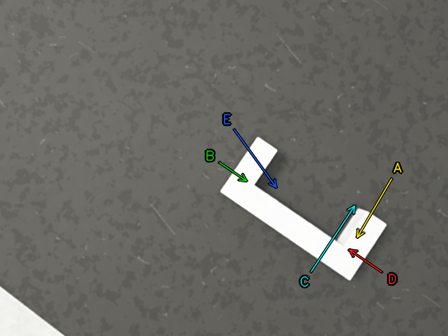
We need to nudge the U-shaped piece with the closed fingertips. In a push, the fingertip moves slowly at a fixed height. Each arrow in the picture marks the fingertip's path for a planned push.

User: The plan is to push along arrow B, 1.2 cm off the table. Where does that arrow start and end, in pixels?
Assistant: From [219, 162] to [246, 181]

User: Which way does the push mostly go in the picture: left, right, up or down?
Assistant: right

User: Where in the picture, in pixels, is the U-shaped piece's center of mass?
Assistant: [296, 214]

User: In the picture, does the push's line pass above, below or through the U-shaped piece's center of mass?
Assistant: Through it

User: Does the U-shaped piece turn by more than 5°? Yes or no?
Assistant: No
